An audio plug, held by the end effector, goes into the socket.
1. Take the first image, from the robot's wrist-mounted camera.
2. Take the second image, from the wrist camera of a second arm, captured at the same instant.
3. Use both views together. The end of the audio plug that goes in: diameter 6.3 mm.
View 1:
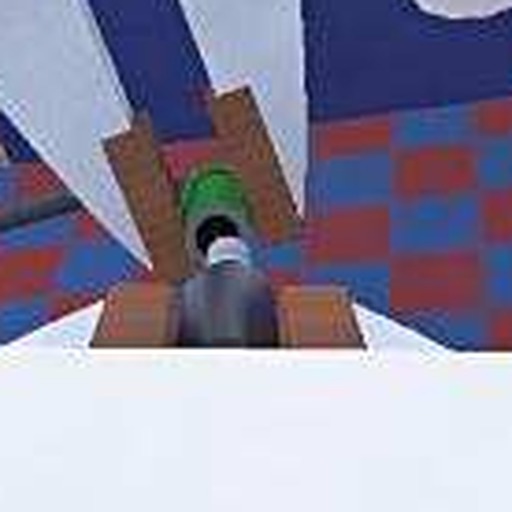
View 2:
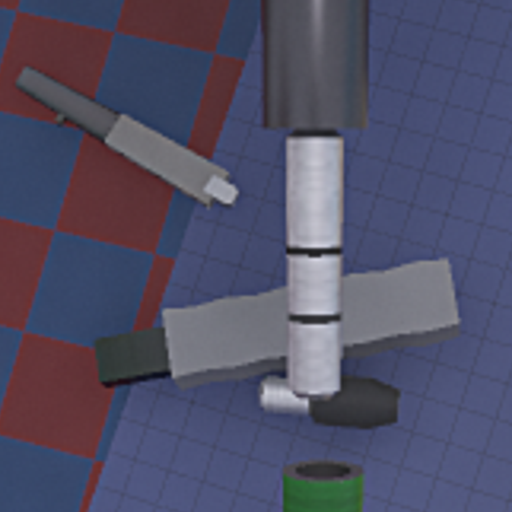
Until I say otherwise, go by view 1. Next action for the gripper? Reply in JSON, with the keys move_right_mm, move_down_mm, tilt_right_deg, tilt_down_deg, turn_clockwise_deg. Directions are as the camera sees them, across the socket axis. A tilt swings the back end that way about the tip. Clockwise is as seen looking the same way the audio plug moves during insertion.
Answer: {"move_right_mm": -1.7, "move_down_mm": -1.2, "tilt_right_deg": 0, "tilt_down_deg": 0, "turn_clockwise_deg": 0}
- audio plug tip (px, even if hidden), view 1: [229, 257]
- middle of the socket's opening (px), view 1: [217, 237]
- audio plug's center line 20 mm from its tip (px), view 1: [228, 288]
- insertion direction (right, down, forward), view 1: [-0.01, -0.23, 0.97]
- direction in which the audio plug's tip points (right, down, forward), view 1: [-0.01, -0.23, 0.97]
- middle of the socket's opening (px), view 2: [323, 470]
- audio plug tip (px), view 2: [314, 395]
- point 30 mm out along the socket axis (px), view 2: [325, 212]
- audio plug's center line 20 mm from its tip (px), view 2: [314, 222]
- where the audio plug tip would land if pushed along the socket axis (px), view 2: [313, 466]
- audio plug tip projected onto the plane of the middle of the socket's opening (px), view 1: [229, 245]

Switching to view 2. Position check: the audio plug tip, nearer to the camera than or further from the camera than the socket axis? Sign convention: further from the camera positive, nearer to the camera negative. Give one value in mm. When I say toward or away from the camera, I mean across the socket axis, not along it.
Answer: +1.8

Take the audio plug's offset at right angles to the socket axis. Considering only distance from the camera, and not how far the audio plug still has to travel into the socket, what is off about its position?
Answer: It is too far from the camera

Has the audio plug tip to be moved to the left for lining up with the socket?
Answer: no
